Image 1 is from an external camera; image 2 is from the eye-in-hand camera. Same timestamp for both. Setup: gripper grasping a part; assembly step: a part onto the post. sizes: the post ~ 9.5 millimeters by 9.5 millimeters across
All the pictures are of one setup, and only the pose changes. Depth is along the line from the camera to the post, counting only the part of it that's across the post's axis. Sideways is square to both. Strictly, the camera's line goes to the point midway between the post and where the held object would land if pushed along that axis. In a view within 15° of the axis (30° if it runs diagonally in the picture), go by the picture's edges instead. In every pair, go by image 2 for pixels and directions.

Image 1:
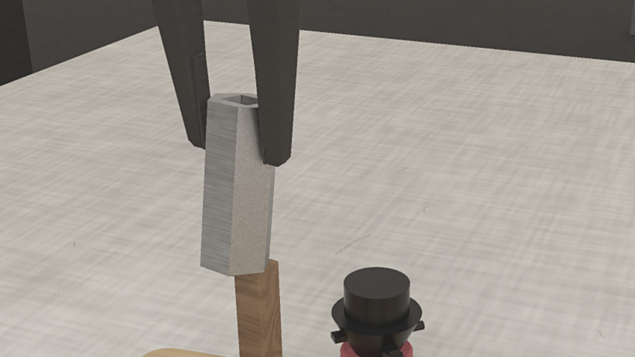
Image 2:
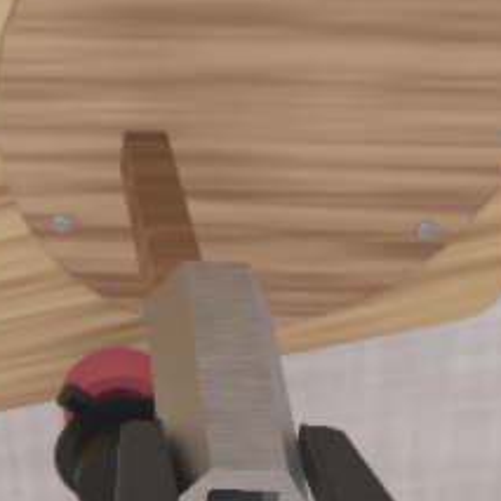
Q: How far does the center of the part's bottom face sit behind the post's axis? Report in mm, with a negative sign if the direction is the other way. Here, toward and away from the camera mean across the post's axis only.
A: -4
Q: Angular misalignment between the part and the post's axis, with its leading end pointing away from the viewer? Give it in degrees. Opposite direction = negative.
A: -8
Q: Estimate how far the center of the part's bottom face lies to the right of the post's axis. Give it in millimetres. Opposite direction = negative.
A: +5

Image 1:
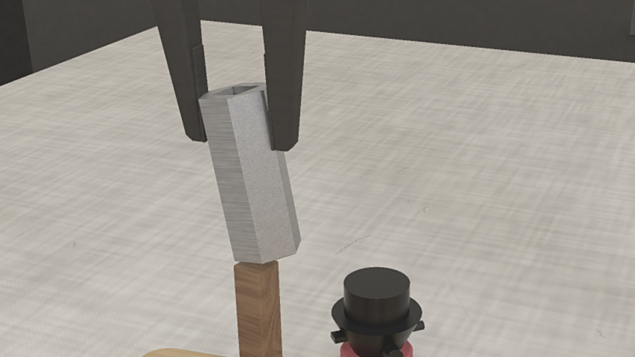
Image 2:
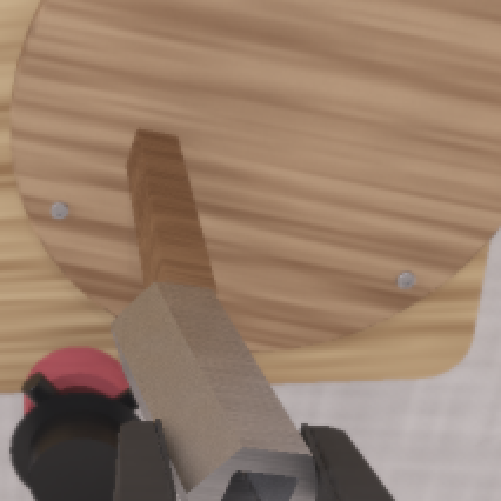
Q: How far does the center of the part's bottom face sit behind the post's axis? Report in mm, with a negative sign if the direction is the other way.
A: +2
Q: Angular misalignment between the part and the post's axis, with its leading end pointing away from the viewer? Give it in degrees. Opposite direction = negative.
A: -4
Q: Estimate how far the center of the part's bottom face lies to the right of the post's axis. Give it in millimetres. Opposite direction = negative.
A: -3

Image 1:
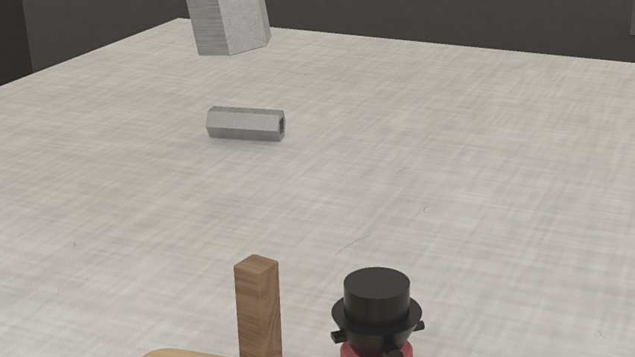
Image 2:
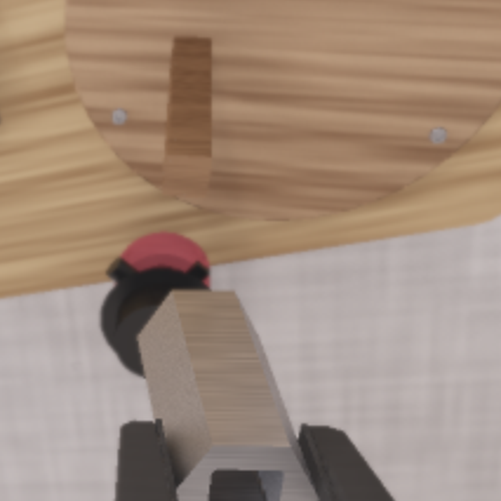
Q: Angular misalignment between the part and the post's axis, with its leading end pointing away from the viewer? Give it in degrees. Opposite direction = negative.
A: +3
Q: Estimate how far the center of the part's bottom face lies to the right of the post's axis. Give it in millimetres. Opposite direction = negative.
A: +3

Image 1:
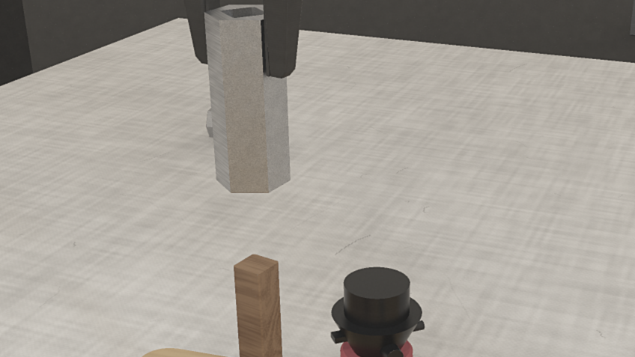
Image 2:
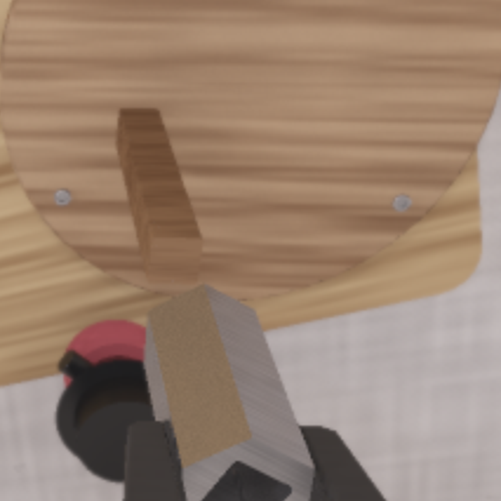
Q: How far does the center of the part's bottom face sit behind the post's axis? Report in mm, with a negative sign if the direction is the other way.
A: +3
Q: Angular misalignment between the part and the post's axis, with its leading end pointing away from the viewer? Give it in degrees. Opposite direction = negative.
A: 0
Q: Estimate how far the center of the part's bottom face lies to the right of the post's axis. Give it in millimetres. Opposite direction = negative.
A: 0

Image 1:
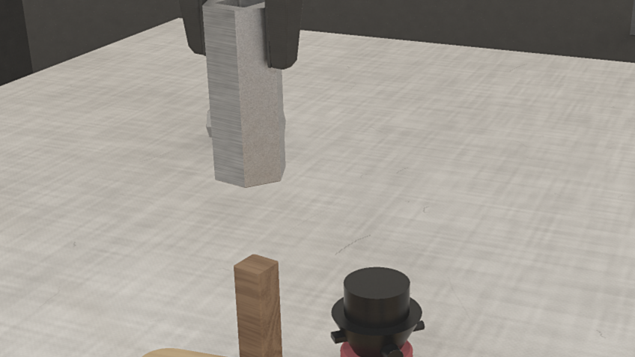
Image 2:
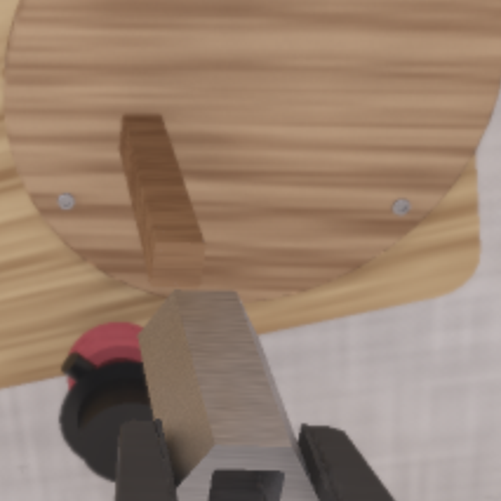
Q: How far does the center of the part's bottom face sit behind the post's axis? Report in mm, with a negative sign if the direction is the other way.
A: 0
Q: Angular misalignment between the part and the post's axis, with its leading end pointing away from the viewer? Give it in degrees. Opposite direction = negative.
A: 0
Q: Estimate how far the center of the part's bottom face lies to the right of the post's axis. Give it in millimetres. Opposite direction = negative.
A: 0
